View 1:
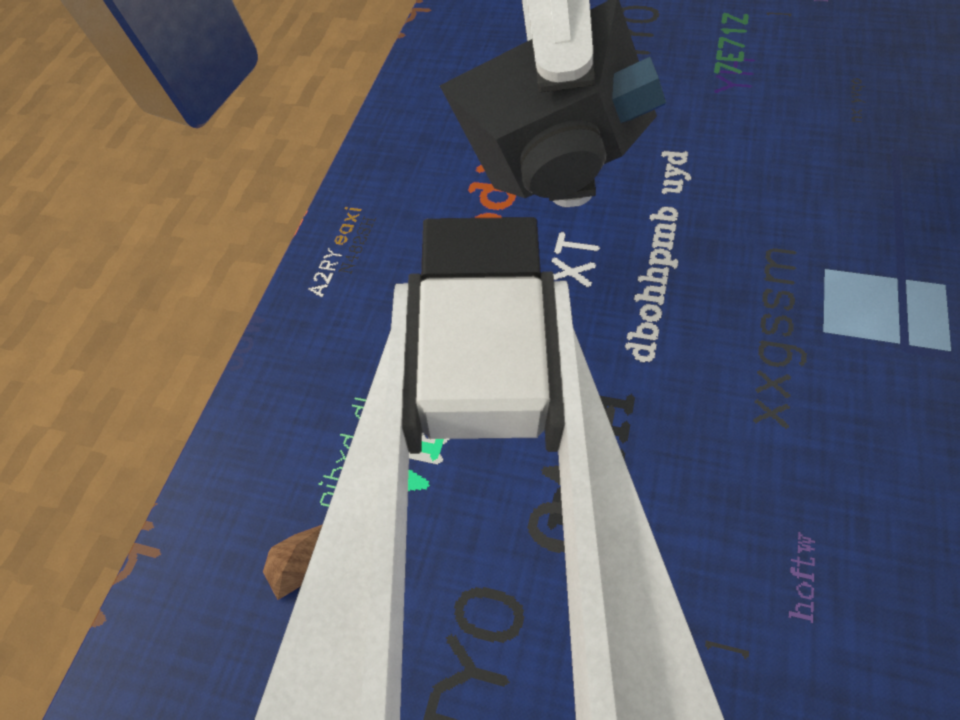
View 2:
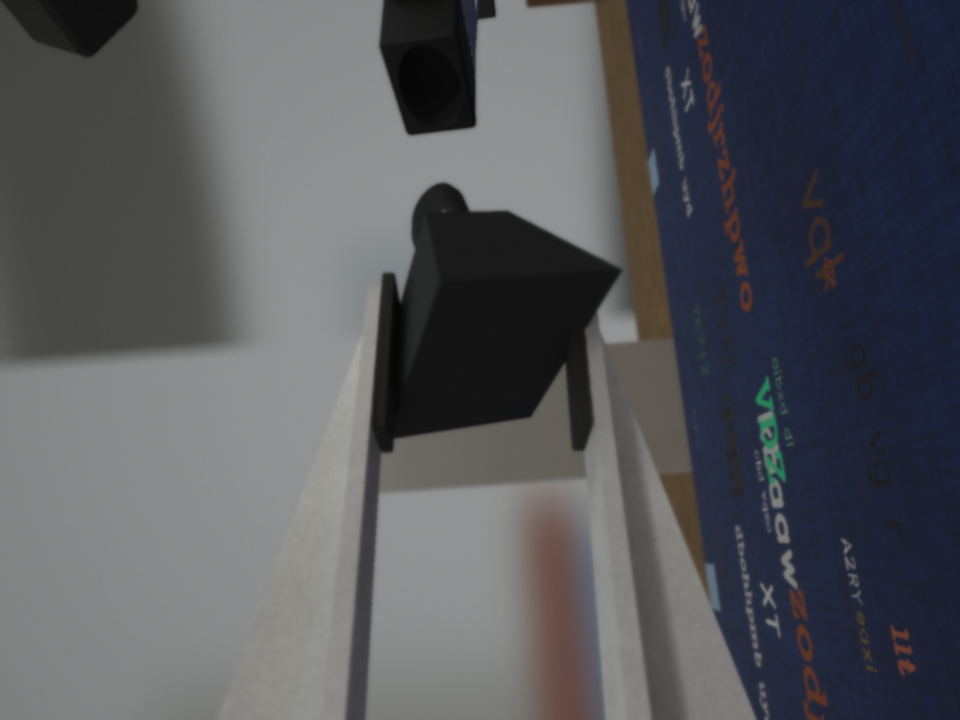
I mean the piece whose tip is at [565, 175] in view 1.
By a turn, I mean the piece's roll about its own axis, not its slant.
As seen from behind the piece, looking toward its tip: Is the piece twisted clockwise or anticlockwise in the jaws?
Clockwise

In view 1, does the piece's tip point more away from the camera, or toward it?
Toward
